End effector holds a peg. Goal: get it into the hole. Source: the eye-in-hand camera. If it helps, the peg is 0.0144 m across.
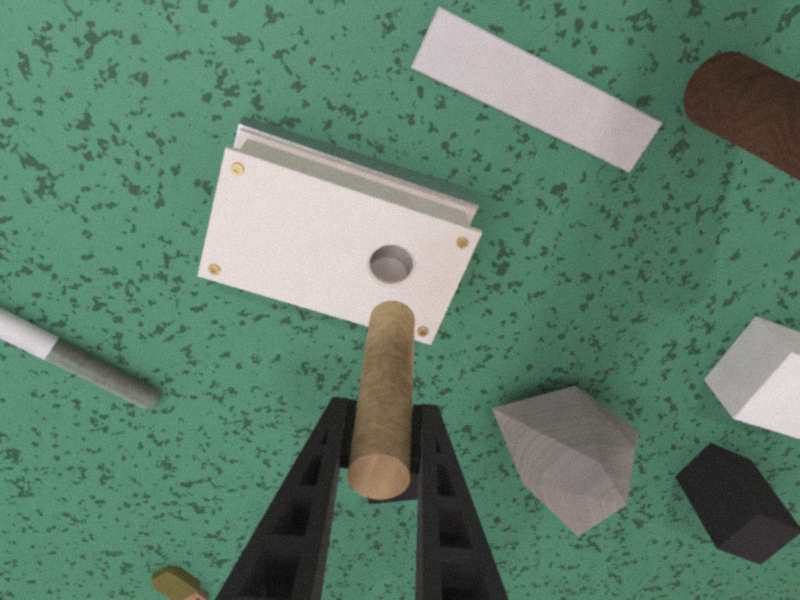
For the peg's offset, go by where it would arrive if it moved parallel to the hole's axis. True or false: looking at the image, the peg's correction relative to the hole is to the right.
False

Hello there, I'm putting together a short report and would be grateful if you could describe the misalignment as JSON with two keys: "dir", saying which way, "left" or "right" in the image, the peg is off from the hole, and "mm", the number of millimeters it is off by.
{"dir": "right", "mm": 0.8}

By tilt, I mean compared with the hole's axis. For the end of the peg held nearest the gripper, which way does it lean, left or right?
left

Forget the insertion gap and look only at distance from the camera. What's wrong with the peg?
Too close to the camera.

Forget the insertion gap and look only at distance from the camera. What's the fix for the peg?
Move it away from the camera.
